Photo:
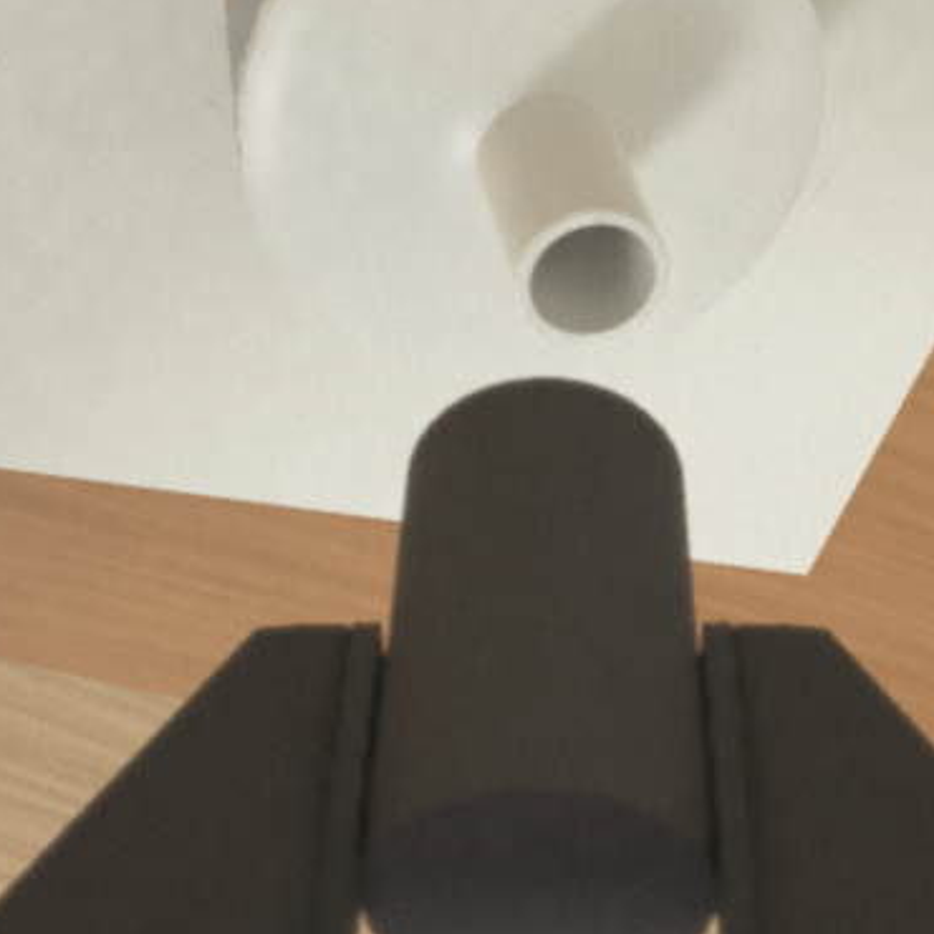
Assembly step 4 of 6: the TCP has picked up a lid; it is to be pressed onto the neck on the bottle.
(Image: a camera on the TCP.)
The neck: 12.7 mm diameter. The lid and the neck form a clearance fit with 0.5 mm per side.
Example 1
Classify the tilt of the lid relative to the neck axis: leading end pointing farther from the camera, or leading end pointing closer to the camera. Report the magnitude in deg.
farther, 3 deg
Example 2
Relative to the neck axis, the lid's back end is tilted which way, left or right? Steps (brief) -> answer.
Leading end at (545, 485)
30 mm back along its center line: (538, 880)
If it were straight, that would be at (657, 873)
The difference has a component of 113.9 px left
At about 20.36 px/mm, that's 113.9 / 20.36 = 5.6 mm
Its back end leans asin(5.6 / 30) = 11° that way, so its leading end points right
Final answer: left
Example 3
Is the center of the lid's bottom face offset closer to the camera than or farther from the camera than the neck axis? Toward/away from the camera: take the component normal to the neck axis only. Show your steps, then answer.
Leading end at (545, 485), neck at (593, 280)
Gap along the axis ≈ 32.9 mm
Pushed straight on, it lands at (466, 210)
Its miss has a component of 107.1 px closer to the camera
Scale that way ≈ 10.88 px/mm
Offset = 107.1 / 10.88 = 9.8 mm
Final answer: closer
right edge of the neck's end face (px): (668, 255)
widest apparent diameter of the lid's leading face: 278 px
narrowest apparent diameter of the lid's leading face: 212 px
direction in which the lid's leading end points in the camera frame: [0.00, -0.67, 0.74]
